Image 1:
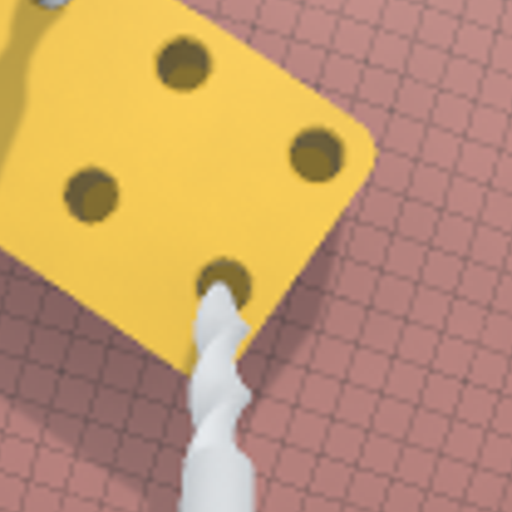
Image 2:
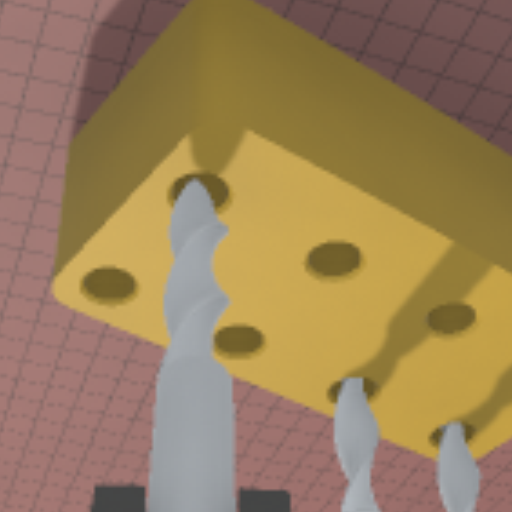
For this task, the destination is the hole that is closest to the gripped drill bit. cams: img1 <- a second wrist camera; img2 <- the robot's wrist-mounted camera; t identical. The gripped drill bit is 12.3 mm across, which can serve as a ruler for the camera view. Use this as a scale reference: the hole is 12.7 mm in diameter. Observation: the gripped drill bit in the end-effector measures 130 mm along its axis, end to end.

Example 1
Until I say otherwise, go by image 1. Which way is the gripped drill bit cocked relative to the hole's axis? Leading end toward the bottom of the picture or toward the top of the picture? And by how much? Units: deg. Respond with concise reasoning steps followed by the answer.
Leading end at (223,305)
50 mm back along its center line: (220,411)
If it were straight, that would be at (220,310)
The difference has a component of 101.8 px toward the bottom of the picture
At about 5.29 px/mm, that's 101.8 / 5.29 = 19.2 mm
Its back end leans asin(19.2 / 50) = 23° that way, so its leading end points toward the top of the picture
Final answer: 23° up
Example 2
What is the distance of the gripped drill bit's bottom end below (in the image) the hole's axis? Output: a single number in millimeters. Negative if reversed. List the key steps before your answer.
Leading end at (223,305), hole at (223,288)
Gap along the axis ≈ 6.9 mm
Pushed straight in, it lands at (223,305)
Its miss has a component of 17.3 px toward the bottom of the picture
Scale that way ≈ 4.21 px/mm
Offset = 17.3 / 4.21 = 4.1 mm
Final answer: 4.1
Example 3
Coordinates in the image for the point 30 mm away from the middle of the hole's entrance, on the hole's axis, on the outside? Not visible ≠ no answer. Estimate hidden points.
(222,288)
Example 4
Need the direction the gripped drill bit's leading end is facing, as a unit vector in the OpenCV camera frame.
[0.04, -0.52, 0.85]
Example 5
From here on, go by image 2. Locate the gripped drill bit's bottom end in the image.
(199,205)
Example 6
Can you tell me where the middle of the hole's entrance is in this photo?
(200,195)
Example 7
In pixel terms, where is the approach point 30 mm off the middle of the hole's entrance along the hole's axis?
(198,301)
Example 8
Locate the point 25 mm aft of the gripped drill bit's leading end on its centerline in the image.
(198,256)
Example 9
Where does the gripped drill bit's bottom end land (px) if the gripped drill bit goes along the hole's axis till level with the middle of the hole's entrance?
(200,182)
